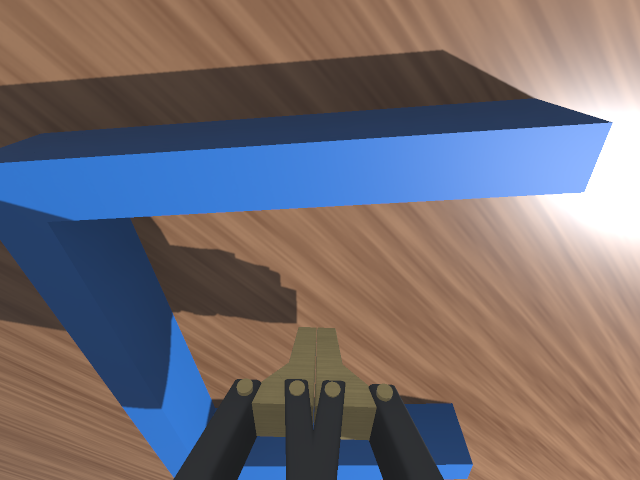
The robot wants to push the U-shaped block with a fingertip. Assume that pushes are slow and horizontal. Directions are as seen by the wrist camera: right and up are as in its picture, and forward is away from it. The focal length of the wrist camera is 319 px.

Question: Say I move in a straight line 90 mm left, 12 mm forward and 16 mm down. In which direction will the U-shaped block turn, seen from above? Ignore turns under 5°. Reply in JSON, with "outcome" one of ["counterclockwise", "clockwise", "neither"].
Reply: {"outcome": "neither"}
